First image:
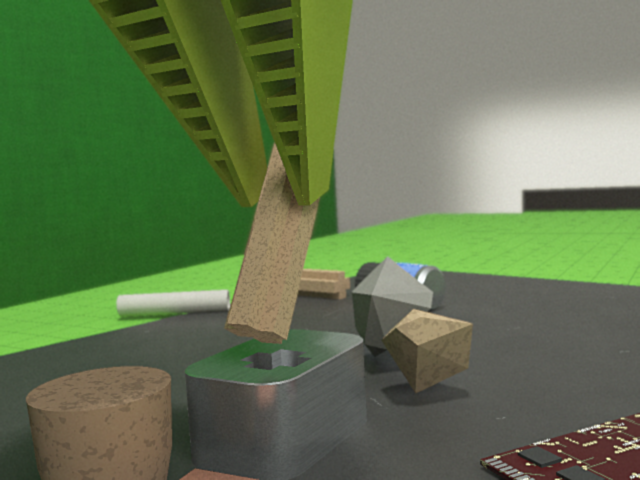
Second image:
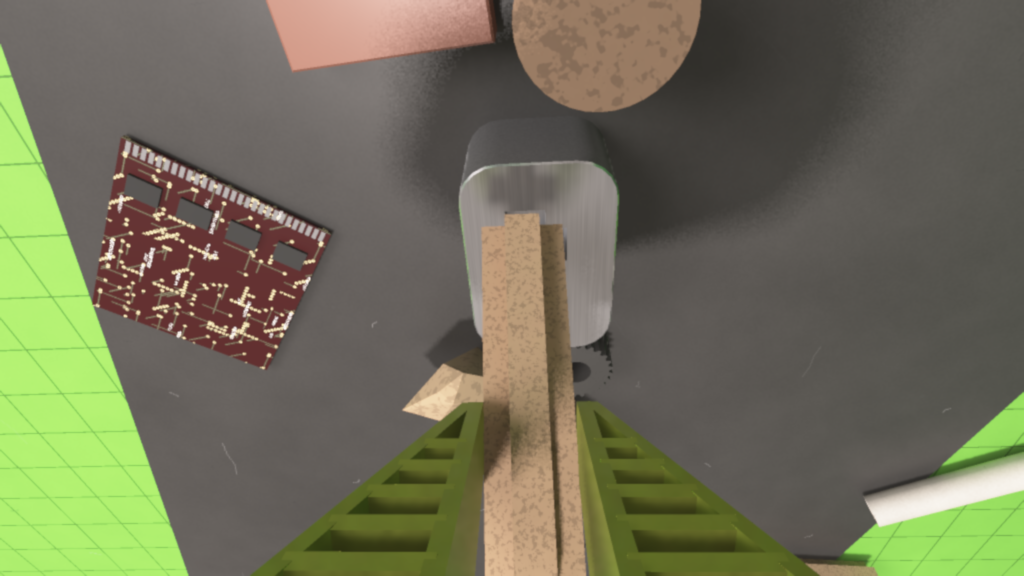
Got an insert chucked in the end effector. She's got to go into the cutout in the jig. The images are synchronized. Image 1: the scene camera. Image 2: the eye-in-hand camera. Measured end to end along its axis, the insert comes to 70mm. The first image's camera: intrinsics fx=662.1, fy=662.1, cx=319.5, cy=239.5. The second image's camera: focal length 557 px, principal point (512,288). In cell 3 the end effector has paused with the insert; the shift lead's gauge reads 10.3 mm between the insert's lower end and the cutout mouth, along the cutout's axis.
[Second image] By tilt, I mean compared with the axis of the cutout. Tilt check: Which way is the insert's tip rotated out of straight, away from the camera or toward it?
The tip is rotated 32° toward the camera.

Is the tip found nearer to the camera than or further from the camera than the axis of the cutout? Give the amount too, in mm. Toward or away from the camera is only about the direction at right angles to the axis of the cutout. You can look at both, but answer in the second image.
nearer, 10 mm

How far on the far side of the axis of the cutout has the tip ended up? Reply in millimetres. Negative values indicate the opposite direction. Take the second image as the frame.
-10

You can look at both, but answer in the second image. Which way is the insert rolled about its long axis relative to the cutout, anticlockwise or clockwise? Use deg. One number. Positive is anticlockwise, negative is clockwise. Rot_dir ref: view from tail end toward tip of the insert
-2

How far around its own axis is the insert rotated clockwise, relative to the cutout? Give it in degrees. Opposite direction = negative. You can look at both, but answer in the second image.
+2

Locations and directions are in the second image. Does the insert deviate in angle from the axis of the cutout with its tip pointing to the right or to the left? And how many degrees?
left, 2°

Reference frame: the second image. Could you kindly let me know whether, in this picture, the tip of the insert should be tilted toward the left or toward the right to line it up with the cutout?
The tip should be tilted toward the right.
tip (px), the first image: (255,333)
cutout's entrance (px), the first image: (275,359)
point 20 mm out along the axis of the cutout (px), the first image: (271,293)
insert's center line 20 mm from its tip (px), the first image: (271,268)
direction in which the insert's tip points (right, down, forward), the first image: [-0.21, 0.91, -0.37]
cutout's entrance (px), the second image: (526,245)
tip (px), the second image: (522,232)
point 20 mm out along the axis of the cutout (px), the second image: (527,296)
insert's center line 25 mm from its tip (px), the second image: (526,343)
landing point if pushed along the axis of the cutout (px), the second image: (522,209)
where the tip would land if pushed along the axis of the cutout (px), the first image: (257,369)
